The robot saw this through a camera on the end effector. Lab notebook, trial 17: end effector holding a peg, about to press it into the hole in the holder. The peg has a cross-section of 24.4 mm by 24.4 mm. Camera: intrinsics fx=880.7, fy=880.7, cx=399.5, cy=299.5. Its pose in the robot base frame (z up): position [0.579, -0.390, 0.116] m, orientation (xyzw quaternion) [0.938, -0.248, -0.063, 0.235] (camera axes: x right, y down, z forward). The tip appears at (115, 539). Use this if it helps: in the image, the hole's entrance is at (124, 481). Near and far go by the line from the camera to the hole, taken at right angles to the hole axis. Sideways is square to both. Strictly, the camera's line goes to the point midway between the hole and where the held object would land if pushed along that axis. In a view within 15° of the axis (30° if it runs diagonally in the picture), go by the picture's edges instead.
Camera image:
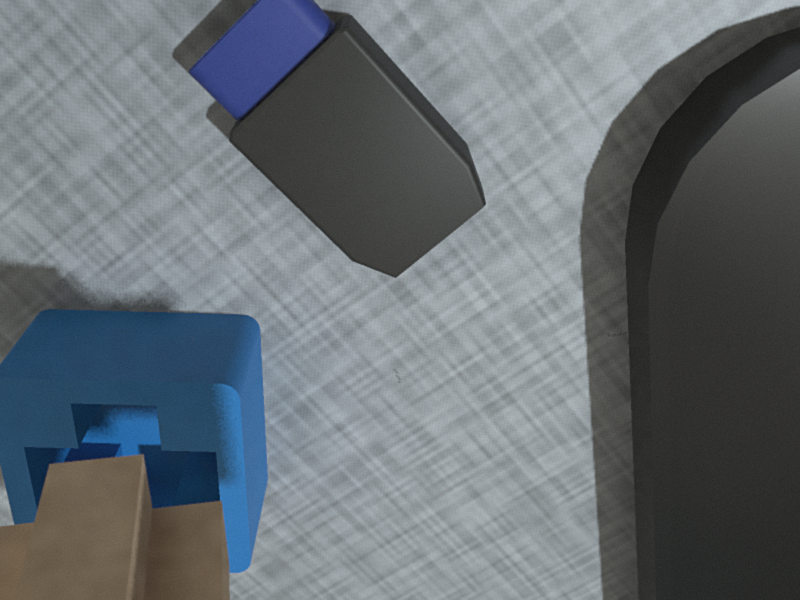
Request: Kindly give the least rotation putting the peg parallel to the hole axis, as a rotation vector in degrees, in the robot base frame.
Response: [-5, -9, 0]

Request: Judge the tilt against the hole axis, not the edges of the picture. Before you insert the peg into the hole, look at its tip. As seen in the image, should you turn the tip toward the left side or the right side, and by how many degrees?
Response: The right side, 10 degrees

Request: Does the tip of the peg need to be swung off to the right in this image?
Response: Yes.

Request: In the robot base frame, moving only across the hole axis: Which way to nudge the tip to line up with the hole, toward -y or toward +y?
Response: -y

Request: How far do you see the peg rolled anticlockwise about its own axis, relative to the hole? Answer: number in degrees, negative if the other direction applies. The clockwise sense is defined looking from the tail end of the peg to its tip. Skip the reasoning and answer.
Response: 1

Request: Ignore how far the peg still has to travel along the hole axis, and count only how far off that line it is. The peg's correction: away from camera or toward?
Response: Away from the camera.

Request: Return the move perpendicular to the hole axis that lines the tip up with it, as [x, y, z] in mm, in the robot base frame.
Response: [-11.2, -5.9, 0.0]

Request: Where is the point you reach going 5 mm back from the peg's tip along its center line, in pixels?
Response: (110, 572)

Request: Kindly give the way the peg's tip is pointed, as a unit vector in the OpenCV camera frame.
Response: [-0.18, -0.47, 0.87]

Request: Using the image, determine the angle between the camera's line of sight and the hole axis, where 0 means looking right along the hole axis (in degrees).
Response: 43

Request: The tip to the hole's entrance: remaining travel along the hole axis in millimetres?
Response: 22.7 mm

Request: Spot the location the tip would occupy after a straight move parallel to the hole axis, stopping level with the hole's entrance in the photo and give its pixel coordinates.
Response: (163, 419)
